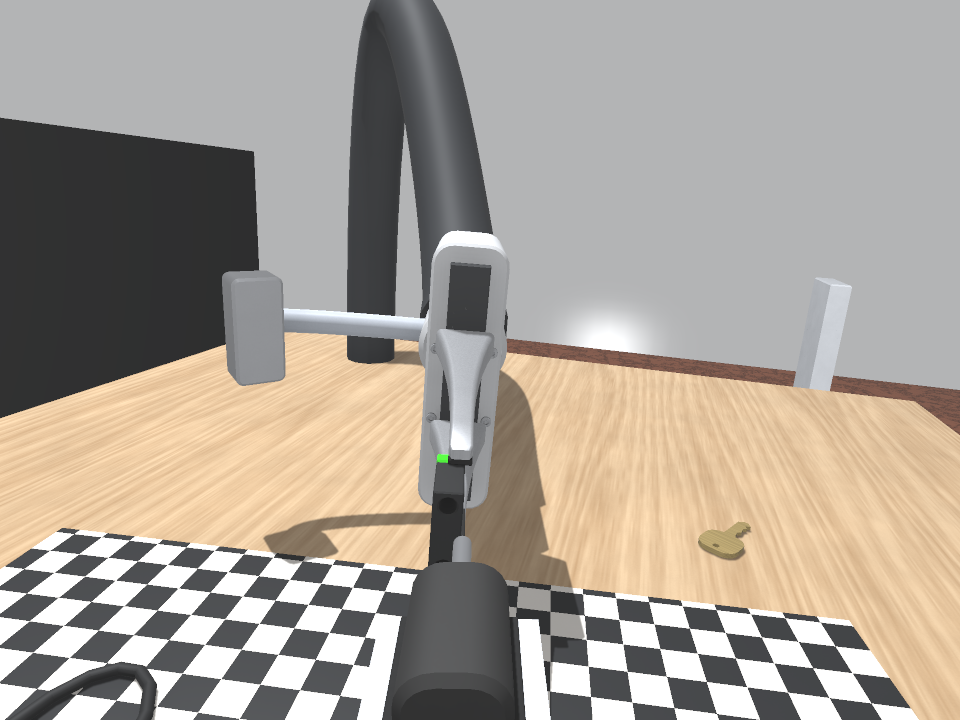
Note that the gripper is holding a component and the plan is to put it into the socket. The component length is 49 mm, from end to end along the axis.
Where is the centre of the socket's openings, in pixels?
[445, 537]
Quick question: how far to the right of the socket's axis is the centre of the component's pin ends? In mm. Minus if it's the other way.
5
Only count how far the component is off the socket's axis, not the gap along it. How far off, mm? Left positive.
-5 mm
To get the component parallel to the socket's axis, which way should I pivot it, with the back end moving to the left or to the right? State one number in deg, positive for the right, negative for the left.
1
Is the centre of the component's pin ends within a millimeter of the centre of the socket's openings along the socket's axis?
No
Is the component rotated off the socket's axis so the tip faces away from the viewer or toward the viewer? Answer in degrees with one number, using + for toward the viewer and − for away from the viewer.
0
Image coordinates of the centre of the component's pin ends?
[462, 576]
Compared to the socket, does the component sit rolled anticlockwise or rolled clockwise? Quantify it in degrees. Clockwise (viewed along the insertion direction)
Anticlockwise, 5°
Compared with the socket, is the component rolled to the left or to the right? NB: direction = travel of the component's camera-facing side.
Left
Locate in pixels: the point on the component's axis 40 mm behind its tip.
[455, 716]
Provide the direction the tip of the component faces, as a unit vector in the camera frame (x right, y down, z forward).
[0.01, -0.29, 0.96]
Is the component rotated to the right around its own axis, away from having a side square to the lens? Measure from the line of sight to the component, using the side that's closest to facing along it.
No
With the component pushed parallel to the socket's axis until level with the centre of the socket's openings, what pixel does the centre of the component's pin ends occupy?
[463, 540]
